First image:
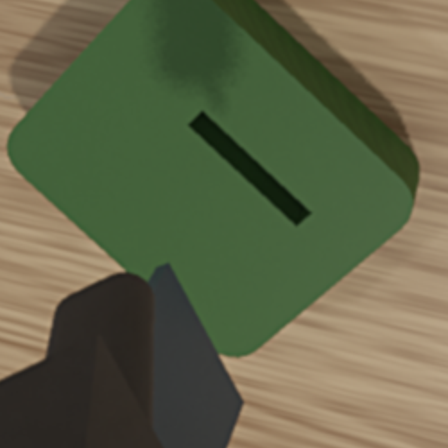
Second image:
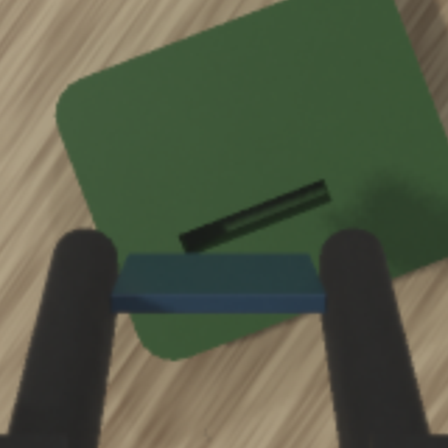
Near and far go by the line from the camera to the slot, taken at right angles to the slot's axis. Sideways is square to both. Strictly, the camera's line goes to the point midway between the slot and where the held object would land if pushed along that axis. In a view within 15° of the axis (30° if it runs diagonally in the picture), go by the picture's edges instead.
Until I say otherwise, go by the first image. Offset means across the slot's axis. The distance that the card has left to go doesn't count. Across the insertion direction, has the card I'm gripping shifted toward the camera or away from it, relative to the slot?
It has shifted away from the camera.
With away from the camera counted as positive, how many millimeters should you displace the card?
-4.0 mm
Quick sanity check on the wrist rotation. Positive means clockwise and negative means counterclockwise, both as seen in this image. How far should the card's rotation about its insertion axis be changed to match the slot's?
-21°
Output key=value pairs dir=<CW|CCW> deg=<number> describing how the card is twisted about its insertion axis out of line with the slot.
dir=CW deg=21
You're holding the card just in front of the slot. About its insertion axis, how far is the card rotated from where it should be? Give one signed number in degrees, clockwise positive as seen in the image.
+21°
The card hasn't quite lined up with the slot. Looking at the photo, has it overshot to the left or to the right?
It has overshot to the right.
